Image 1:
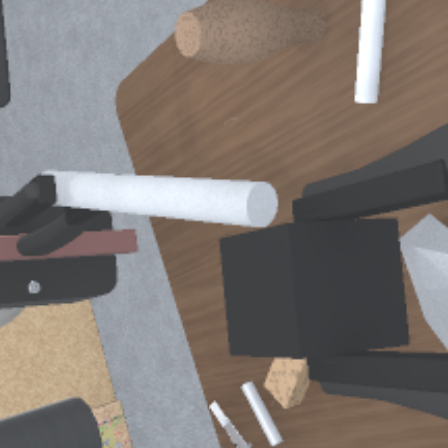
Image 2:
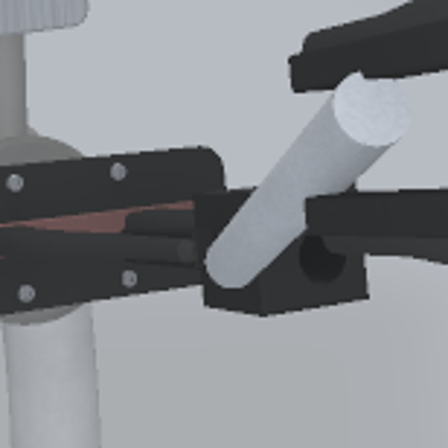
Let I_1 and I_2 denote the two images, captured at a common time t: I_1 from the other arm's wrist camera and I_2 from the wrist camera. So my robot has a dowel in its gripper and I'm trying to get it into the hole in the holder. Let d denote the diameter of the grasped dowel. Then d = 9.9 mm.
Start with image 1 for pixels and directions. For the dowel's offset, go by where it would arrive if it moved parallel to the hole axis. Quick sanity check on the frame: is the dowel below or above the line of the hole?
Above

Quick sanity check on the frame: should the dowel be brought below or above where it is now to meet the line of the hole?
Below

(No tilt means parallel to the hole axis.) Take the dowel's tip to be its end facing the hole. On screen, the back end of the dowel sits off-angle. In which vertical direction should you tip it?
Down

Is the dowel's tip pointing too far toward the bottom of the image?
Yes

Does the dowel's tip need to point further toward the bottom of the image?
No

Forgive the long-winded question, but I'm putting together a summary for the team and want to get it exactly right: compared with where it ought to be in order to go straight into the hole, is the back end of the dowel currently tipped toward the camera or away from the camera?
Toward

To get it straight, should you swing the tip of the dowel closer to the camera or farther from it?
closer
